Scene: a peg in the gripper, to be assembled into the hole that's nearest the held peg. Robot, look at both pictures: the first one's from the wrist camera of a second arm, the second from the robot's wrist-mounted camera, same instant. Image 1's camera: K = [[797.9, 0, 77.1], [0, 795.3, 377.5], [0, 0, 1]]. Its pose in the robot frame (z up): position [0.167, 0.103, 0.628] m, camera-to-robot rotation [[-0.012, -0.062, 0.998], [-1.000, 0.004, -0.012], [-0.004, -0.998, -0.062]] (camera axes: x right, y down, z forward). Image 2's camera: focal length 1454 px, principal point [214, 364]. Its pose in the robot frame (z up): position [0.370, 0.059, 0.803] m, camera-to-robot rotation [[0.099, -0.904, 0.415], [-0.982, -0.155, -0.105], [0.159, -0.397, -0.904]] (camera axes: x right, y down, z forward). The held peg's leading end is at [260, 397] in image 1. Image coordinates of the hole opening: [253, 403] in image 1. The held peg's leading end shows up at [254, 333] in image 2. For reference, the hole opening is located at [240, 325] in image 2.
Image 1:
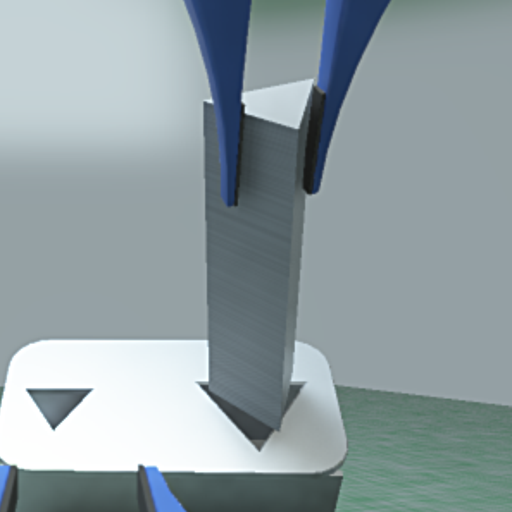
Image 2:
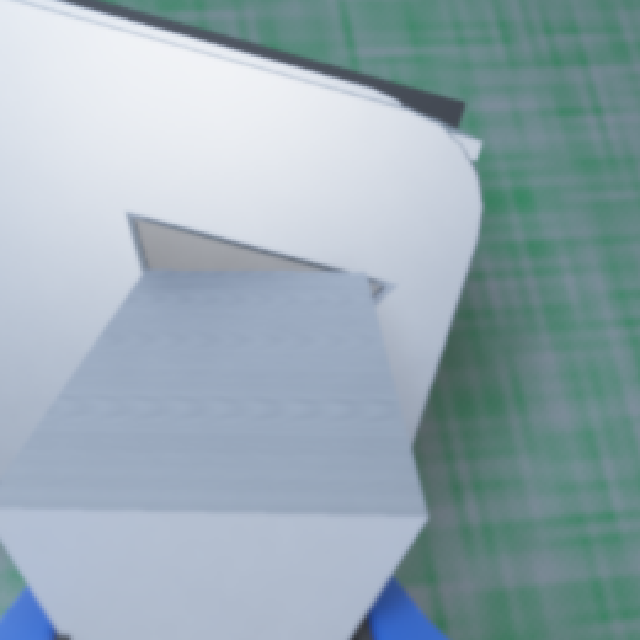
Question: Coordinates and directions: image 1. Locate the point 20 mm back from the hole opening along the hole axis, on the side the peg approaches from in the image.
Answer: [257, 364]
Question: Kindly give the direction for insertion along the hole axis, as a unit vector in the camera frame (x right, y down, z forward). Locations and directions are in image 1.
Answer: [0.07, 0.74, 0.67]
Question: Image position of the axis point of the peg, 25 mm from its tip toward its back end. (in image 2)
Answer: [248, 369]
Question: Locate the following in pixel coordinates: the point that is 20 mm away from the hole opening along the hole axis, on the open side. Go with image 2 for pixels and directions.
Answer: [242, 354]
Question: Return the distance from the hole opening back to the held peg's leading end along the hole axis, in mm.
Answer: 3
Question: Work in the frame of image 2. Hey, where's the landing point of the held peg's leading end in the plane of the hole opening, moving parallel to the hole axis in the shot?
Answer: [254, 329]
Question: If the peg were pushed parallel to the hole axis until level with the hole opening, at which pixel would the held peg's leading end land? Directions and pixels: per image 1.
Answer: [259, 403]
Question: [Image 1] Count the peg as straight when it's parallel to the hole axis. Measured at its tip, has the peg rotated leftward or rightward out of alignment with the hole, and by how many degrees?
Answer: Rightward, 3°
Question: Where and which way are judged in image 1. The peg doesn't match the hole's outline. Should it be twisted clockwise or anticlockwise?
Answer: clockwise
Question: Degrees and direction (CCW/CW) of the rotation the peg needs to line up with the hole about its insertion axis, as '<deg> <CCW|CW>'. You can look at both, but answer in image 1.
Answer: 15 CW
